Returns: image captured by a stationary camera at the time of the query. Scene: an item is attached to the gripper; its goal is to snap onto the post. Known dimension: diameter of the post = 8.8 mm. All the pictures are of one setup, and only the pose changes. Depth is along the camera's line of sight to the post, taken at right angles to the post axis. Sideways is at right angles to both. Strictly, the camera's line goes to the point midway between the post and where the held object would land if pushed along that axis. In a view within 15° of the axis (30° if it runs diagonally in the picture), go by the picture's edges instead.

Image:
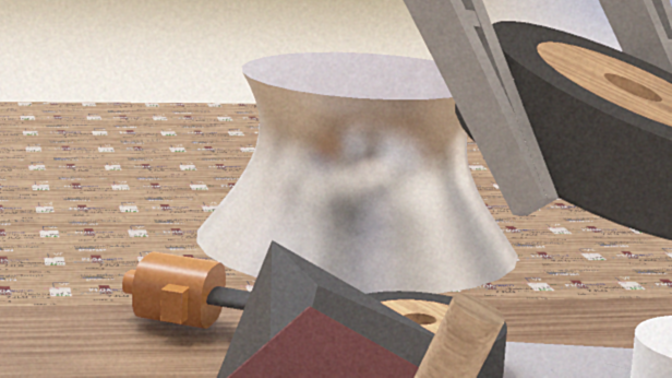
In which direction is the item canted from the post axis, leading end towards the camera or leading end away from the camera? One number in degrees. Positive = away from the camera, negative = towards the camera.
0
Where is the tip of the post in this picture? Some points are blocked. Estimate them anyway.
(478, 308)
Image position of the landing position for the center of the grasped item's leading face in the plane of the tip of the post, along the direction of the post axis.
(513, 325)
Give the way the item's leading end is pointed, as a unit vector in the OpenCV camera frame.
[-0.34, 0.89, 0.32]

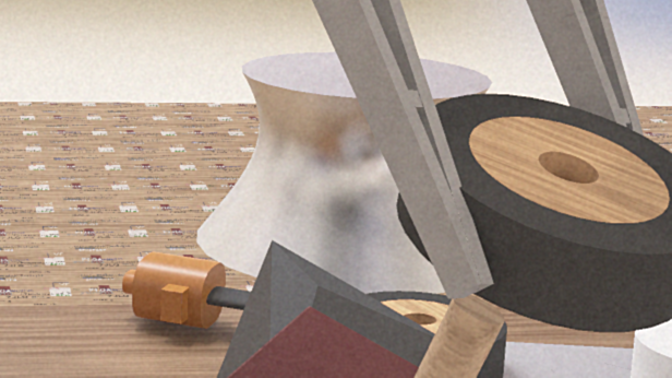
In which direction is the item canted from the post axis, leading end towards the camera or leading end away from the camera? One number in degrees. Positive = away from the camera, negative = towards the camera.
9
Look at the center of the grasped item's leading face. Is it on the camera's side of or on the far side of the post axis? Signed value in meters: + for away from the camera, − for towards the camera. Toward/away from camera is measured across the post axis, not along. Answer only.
-0.0025
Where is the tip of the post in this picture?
(478, 308)
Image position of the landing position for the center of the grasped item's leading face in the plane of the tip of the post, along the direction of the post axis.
(499, 325)
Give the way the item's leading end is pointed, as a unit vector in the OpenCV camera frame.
[-0.20, 0.87, 0.44]

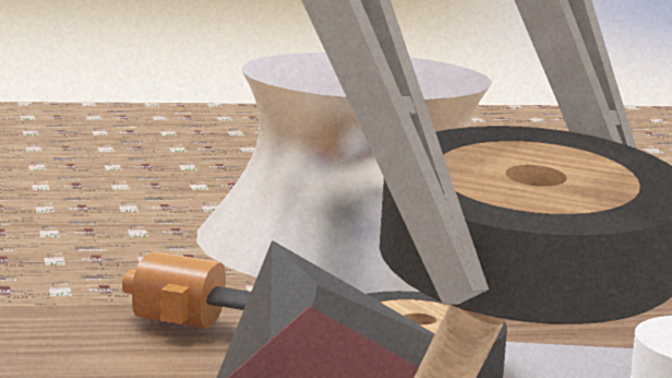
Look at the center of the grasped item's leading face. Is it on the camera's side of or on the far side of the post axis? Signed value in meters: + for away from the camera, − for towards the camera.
-0.0023
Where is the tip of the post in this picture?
(478, 308)
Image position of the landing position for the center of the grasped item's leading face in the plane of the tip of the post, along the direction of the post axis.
(496, 323)
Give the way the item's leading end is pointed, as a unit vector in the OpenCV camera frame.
[-0.02, 0.95, 0.31]

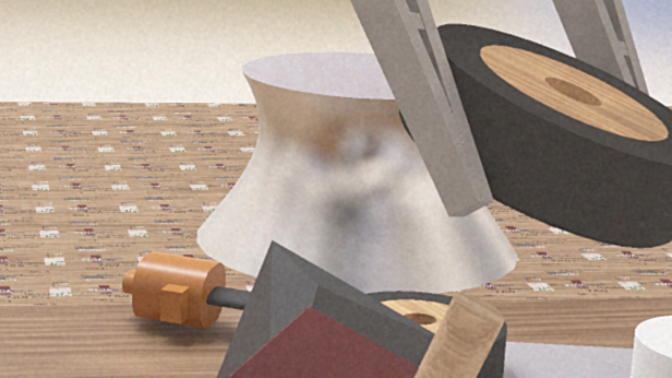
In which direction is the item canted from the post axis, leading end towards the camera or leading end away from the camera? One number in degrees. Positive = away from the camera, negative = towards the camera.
0
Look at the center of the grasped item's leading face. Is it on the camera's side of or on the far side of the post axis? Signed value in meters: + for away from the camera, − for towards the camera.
0.0010
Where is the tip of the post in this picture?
(478, 308)
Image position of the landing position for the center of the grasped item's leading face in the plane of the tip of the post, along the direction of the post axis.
(470, 301)
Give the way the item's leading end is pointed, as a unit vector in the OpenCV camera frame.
[-0.35, 0.88, 0.33]

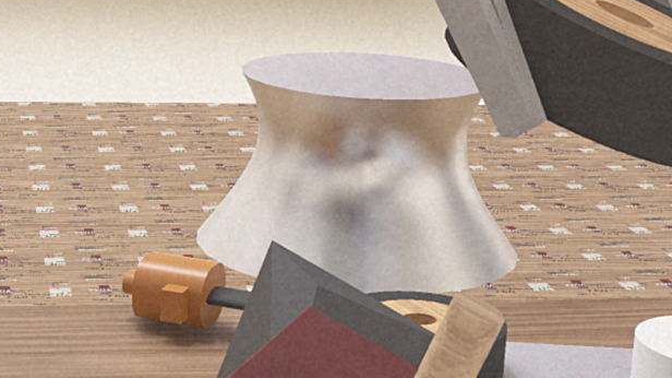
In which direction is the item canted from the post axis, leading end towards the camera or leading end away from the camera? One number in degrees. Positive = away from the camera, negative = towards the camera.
0
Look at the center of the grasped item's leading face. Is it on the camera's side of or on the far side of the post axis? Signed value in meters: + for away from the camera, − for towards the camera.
0.0000
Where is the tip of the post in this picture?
(478, 308)
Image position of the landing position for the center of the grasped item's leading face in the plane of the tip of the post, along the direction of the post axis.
(478, 308)
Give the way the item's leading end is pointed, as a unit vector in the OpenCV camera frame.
[-0.35, 0.88, 0.33]

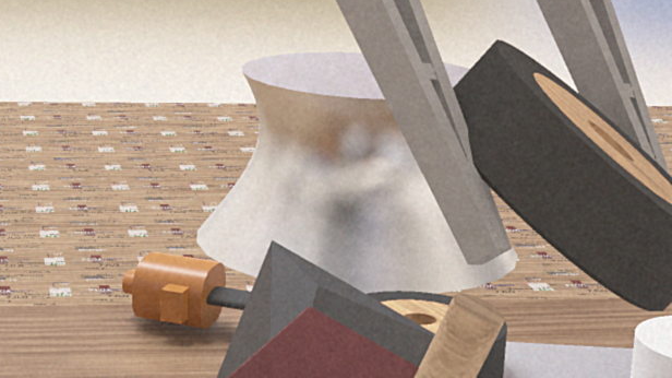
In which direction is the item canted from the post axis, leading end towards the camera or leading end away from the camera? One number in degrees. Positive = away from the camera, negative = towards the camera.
-7
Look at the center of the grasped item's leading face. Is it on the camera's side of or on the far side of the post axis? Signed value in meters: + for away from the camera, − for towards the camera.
-0.0006
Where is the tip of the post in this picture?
(478, 308)
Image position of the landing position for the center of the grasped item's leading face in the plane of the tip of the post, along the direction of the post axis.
(492, 317)
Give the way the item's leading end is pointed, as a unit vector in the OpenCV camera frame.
[-0.62, 0.73, 0.27]

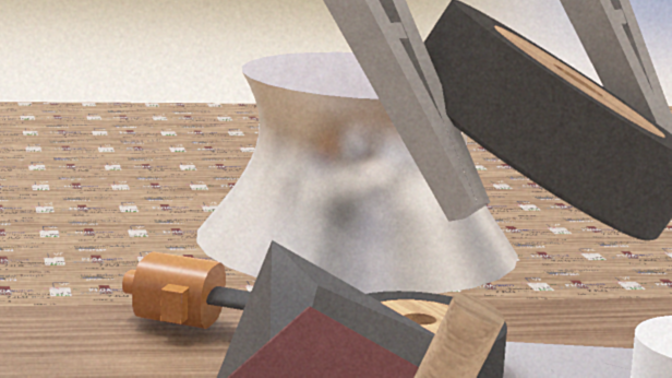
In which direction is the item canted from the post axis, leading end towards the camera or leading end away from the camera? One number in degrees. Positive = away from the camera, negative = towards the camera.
-9
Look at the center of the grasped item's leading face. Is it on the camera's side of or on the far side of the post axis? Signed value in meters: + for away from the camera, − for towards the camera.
0.0013
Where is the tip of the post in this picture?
(478, 308)
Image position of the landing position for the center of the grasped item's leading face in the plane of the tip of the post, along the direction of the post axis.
(458, 295)
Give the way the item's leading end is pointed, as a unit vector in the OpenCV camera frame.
[-0.52, 0.83, 0.21]
